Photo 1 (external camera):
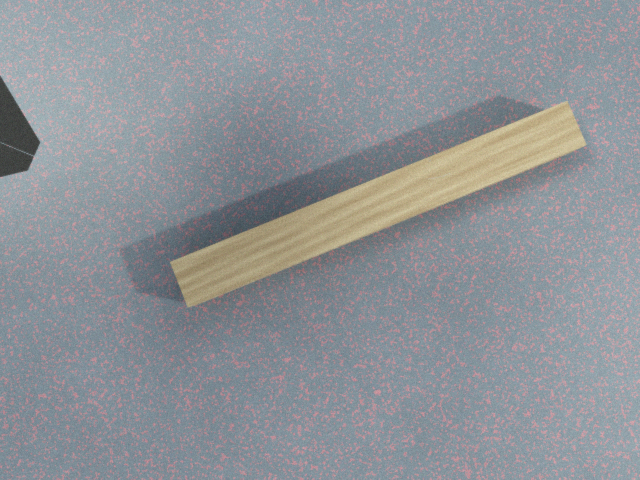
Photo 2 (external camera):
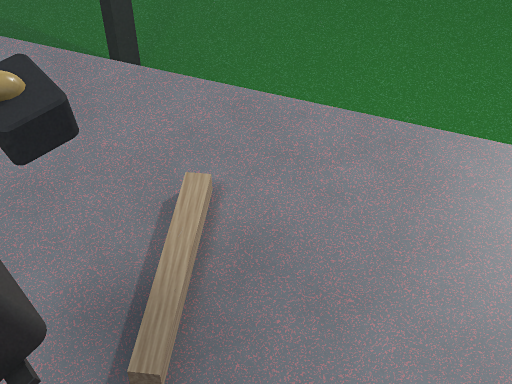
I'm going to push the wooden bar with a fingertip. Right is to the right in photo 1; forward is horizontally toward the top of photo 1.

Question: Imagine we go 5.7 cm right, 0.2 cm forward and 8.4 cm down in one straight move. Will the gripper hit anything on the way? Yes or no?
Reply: Yes
